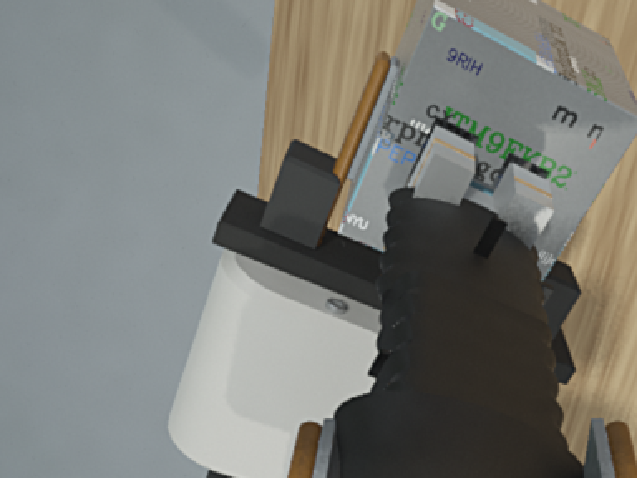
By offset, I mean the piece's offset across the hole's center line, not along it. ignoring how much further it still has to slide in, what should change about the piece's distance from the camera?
make it farther

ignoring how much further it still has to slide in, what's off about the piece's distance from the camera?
it's too close
